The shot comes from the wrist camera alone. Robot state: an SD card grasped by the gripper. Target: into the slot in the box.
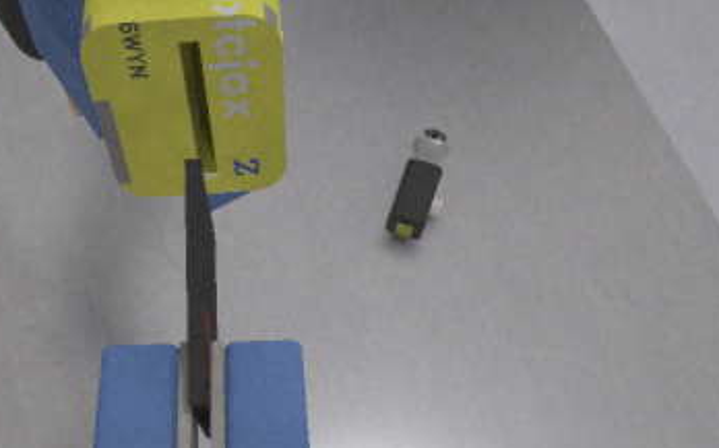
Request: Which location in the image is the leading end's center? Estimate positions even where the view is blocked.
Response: (201, 200)
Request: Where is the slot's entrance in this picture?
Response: (199, 113)
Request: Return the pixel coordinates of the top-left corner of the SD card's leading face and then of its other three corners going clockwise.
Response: (184, 158), (200, 157), (215, 234), (201, 235)
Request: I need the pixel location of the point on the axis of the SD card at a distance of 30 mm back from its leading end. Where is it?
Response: (205, 409)
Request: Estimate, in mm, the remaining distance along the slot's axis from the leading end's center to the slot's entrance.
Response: 14.9 mm
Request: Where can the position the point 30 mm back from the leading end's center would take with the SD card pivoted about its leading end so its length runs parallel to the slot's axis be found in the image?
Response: (202, 386)
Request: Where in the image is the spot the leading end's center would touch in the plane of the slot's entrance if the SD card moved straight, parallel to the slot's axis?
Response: (200, 124)
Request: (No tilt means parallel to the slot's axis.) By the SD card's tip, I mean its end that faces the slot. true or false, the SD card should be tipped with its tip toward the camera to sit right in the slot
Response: false
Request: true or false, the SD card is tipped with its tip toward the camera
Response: true
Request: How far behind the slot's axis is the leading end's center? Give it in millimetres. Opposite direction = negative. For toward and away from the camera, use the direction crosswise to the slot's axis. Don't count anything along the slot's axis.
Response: 2.0
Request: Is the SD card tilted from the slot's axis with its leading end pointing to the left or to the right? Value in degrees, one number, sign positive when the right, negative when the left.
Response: -1
